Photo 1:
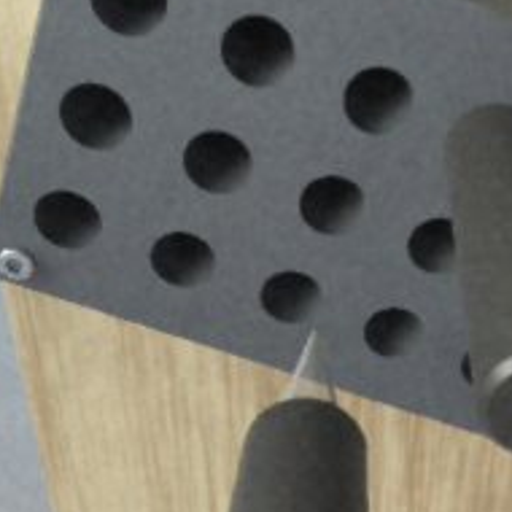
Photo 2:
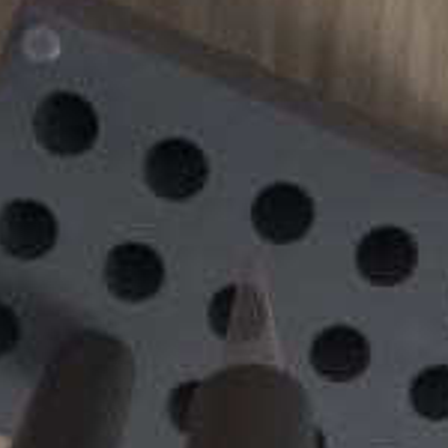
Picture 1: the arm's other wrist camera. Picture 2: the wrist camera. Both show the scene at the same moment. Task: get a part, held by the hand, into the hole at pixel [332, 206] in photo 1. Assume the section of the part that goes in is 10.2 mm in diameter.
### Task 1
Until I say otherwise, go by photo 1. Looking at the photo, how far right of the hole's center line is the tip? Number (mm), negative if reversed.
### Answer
-1
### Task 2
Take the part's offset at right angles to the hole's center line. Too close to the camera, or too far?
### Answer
Too far.
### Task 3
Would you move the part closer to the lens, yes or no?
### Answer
Yes
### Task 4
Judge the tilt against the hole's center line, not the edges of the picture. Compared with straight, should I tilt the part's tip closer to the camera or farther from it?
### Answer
Closer to the camera.
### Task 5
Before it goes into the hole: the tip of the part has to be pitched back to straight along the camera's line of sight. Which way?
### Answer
Toward the lens
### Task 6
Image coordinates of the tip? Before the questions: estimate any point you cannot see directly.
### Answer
[317, 335]
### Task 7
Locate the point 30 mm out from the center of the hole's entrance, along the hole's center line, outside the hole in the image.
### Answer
[326, 308]
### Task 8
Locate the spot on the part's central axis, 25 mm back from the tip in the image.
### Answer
[310, 403]
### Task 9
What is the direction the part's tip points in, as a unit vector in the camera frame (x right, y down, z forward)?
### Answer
[-0.04, -0.41, 0.91]
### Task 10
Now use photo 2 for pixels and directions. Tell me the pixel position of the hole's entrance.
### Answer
[238, 313]
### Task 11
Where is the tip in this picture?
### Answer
[252, 257]
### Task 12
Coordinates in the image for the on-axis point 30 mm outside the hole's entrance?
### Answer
[236, 381]
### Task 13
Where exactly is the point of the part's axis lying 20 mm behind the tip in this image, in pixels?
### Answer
[251, 328]
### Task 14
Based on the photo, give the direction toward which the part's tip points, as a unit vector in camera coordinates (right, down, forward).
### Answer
[-0.01, -0.51, 0.86]
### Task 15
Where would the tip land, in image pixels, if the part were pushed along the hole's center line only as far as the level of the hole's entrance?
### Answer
[251, 231]
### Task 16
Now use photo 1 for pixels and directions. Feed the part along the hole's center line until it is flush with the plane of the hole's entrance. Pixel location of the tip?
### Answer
[321, 282]
